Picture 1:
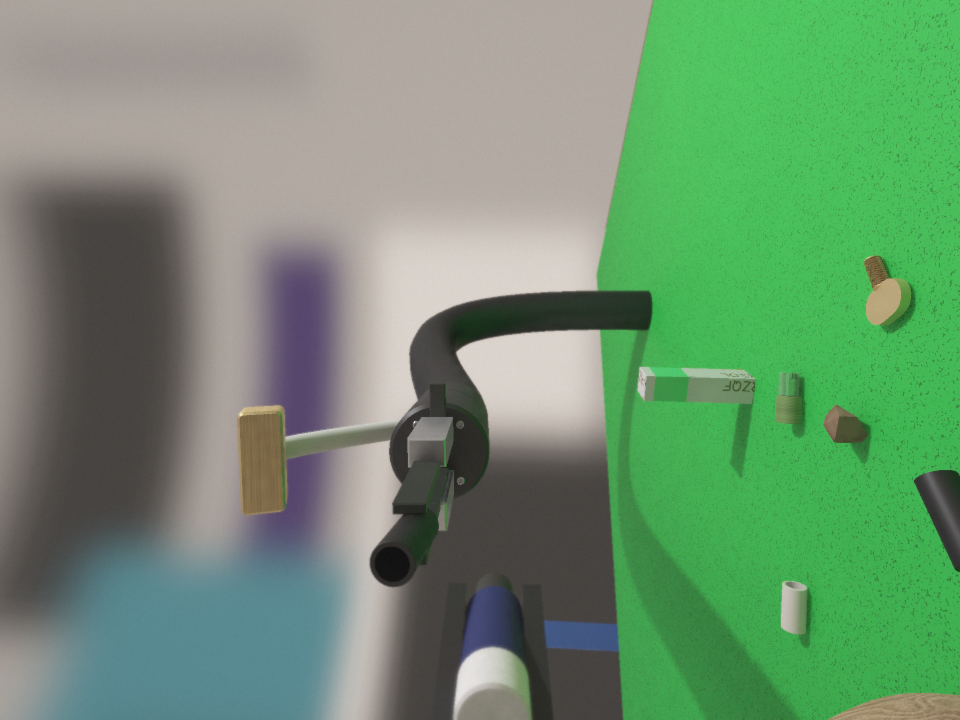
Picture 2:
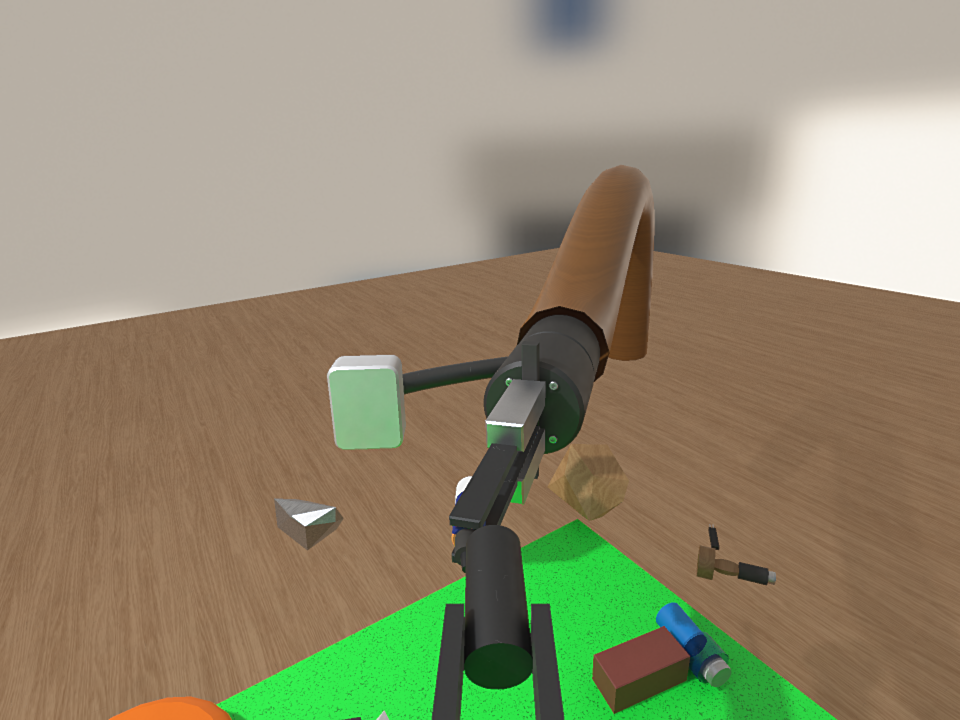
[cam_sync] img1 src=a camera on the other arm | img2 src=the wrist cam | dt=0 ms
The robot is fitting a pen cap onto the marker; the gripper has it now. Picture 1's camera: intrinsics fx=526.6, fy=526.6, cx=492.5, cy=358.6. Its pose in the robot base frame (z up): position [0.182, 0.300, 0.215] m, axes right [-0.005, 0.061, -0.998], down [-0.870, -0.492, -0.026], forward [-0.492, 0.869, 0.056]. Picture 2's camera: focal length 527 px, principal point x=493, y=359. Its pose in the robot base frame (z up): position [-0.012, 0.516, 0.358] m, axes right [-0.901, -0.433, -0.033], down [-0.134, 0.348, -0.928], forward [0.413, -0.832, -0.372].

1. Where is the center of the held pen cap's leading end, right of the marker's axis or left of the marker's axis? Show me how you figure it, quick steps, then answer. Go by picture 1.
Leading end at x=392, y=564, marker at x=494, y=577
Gap along the axis ≈ 28.6 mm
Pushed straight on, it lands at x=370, y=612
Its miss has a component of 112.3 px left
Scale that way ≈ 3.76 px/mm
Offset = 112.3 / 3.76 = 29.9 mm
Answer: Left
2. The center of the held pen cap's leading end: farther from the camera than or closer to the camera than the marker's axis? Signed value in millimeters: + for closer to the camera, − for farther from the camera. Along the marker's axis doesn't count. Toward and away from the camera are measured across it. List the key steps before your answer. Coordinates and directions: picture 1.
Picture 1: leading end at x=392, y=564, marker at x=494, y=577
Picture 2: leading end at x=493, y=545, marker at x=466, y=569
Let g be the gap along the axis, d the offset away from picture 1's camera, and s the offset to the right in picture 1
s ≈ -29.8 mm
In picture 1 it looks 3.4 mm out along the axis: 0.44 g - 0.87 d - 0.2 s = 3.4
In picture 2 it looks -6.7 mm out along the axis: 0.66 g - 0.24 d + 0.72 s = -6.7
Solving: g = 28.7 mm, d = 17.5 mm
Answer: -17.5
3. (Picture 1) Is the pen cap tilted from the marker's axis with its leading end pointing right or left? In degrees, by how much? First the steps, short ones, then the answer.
Leading end at x=392, y=564
30 mm back along its center line: x=415, y=530
If it were straight, that would be at x=408, y=528
The difference has a component of 8.0 px right
At about 2.65 px/mm, that's 8.0 / 2.65 = 3.0 mm
Its rear end leans asin(3.0 / 30) = 6° that way, so its leading end points left
Answer: 6° left
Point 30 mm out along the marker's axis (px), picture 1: x=495, y=533
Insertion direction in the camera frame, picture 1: [-0.01, 0.06, -1.00]
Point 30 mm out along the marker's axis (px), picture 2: x=461, y=640
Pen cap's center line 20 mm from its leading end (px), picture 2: x=496, y=605
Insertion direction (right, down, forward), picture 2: [0.00, -0.33, 0.94]
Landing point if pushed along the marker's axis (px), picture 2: x=493, y=488
